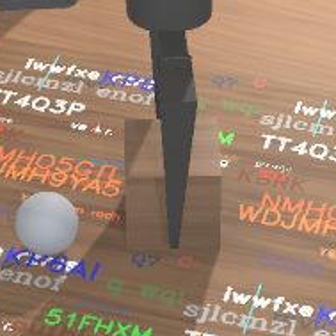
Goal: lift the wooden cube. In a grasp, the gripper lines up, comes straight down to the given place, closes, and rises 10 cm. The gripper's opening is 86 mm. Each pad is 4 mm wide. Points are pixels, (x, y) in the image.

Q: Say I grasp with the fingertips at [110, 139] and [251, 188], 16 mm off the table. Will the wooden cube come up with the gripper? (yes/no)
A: no
